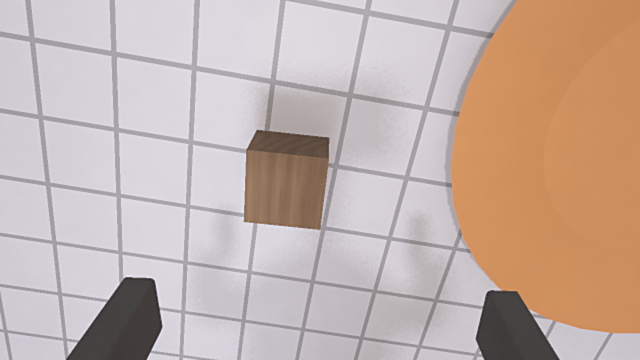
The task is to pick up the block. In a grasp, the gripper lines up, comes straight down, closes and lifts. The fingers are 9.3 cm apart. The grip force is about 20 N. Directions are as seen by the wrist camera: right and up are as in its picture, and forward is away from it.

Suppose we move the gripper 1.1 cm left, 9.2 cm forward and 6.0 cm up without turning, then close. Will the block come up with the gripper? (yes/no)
no

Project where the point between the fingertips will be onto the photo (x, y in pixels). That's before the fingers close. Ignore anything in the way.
[297, 136]
